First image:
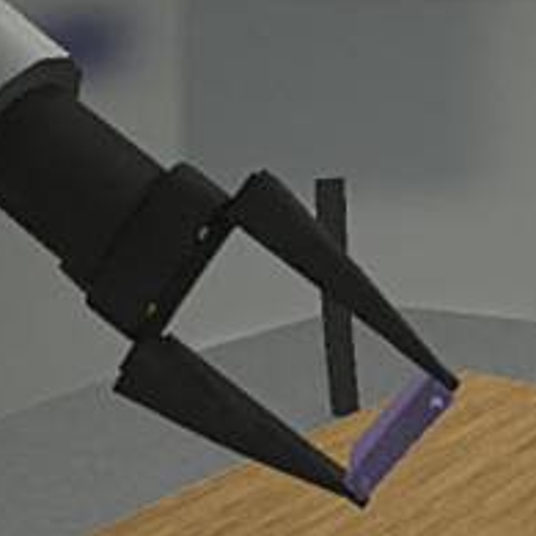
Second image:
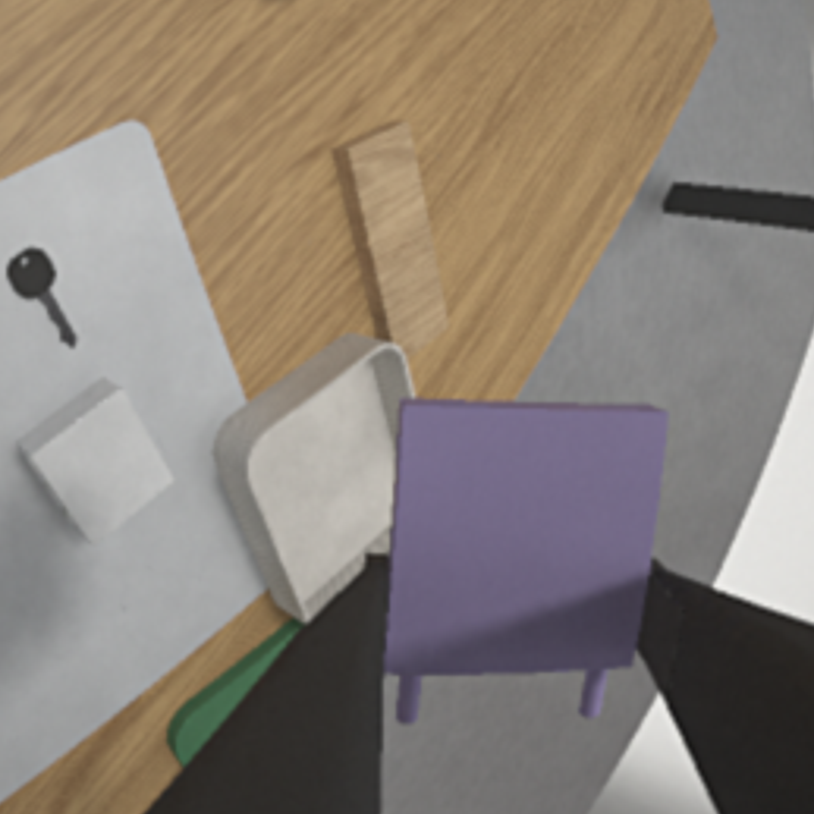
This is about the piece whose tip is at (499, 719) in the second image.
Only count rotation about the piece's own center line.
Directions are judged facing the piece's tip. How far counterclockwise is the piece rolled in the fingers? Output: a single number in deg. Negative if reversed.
-4
